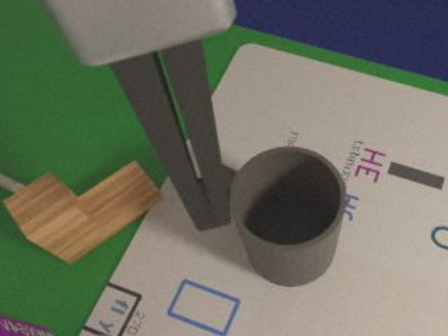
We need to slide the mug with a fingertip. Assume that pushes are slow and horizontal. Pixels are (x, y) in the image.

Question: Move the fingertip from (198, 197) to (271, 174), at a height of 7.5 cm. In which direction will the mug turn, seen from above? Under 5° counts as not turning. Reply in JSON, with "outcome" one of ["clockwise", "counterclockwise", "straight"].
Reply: {"outcome": "clockwise"}
